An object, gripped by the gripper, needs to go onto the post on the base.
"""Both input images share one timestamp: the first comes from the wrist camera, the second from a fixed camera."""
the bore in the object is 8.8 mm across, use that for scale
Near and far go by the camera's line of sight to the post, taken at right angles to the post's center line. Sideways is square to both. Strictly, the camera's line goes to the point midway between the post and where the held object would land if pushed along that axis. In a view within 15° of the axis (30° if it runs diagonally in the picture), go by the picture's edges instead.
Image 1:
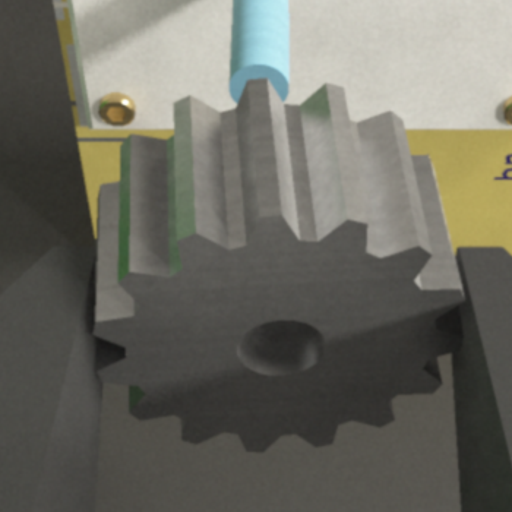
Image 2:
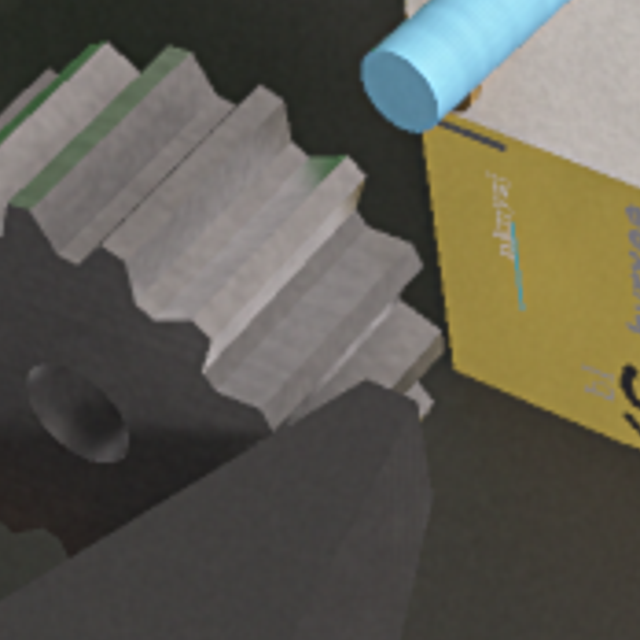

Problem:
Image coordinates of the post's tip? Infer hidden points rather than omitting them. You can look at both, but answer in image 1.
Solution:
(259, 88)
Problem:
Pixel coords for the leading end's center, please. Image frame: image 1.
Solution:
(268, 214)
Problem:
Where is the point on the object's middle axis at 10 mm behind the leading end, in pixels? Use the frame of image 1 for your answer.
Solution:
(275, 282)
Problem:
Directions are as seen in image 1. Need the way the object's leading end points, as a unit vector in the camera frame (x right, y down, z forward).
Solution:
[-0.07, -0.77, 0.63]
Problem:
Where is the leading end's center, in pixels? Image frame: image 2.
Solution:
(229, 255)
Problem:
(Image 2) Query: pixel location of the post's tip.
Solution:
(399, 91)
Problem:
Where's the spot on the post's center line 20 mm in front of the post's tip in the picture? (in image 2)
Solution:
(236, 240)
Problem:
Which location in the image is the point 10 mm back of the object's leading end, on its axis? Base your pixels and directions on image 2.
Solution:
(149, 338)
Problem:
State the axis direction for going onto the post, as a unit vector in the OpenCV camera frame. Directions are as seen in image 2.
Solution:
[0.56, -0.62, 0.55]
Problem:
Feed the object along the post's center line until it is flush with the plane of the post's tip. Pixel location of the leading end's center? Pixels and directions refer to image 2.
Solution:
(412, 88)
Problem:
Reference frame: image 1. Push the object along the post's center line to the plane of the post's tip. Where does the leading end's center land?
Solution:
(269, 83)
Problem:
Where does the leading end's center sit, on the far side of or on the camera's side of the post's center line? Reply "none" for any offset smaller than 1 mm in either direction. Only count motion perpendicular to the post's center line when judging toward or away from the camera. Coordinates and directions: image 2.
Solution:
Camera's side
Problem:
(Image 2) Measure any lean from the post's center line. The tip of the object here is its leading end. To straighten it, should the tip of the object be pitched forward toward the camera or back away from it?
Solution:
The tip should be pitched forward toward the camera.
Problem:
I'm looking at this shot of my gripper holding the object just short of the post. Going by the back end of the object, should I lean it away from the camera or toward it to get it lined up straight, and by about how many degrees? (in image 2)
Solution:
Away from the camera, 3°
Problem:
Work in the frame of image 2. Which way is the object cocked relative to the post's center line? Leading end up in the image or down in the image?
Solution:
Up
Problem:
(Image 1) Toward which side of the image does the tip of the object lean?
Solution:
Left
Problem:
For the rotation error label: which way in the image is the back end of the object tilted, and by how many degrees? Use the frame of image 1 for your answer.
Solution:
Right, 4°
